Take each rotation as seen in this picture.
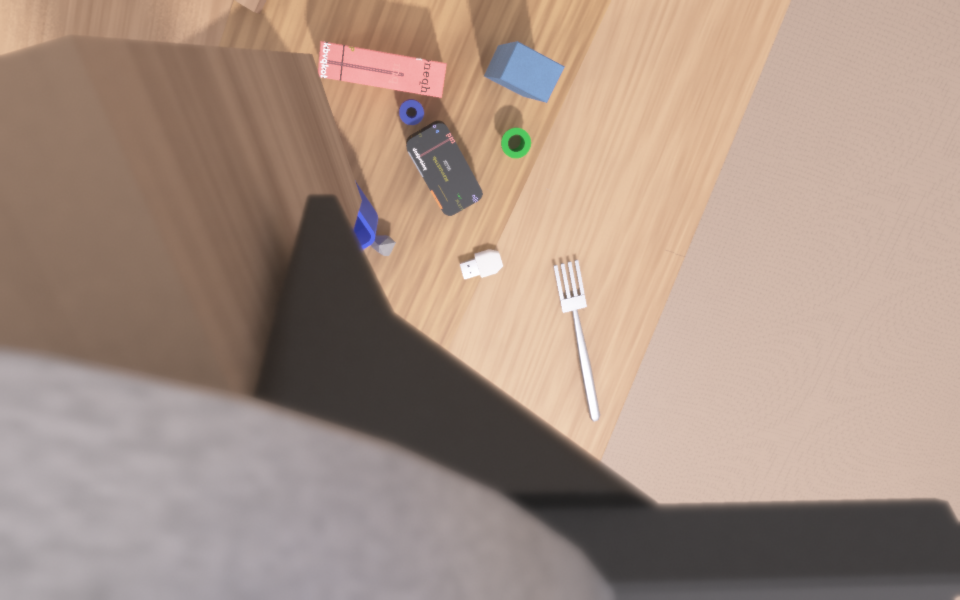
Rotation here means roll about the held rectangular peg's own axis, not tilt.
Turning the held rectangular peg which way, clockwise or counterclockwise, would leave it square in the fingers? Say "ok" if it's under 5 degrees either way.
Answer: clockwise
